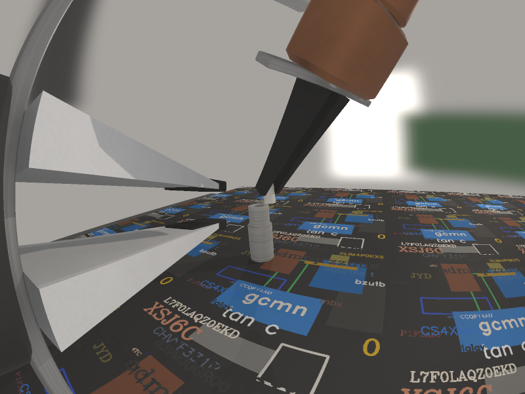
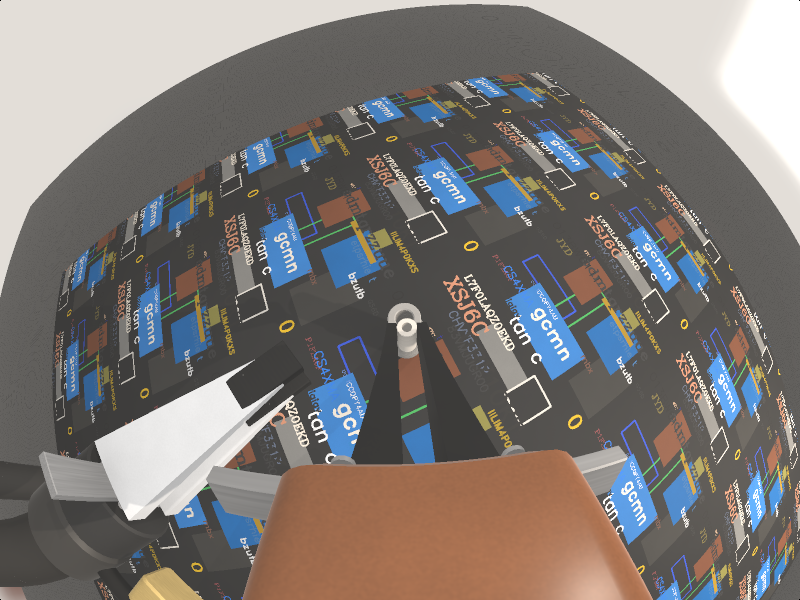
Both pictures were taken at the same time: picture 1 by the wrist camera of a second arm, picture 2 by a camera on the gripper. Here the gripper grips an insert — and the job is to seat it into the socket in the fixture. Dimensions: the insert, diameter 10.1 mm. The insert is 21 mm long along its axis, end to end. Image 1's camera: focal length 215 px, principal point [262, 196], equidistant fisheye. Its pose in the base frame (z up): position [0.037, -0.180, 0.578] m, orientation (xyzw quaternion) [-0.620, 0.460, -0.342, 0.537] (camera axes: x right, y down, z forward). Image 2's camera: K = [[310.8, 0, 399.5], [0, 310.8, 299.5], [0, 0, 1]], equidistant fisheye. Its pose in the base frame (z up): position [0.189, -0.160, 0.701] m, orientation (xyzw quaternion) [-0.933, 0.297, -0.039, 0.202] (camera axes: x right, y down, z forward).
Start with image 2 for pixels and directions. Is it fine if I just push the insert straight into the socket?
No. Tilt the insert's top 6° towards the camera, pivoting on its lower end. Shift the insert 16.6 mm away from the camera. Then push it straight in.

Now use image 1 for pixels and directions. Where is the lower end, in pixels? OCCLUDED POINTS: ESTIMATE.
[270, 203]

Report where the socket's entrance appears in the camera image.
[258, 205]

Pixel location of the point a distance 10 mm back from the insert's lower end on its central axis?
[268, 191]

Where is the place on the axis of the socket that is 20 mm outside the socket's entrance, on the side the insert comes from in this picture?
[256, 184]

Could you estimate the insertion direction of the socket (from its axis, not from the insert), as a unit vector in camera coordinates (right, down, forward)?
[0.07, 0.98, 0.19]

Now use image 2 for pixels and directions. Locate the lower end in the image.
[407, 343]

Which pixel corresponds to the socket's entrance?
[404, 318]

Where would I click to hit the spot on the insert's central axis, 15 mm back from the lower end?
[407, 332]

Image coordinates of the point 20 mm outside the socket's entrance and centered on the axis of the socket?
[403, 304]

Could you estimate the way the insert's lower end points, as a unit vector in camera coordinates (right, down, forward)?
[0.03, 0.50, 0.87]

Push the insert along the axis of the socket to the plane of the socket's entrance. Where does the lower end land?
[407, 345]

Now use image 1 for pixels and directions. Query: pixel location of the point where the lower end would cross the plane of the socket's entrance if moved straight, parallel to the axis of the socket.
[270, 207]
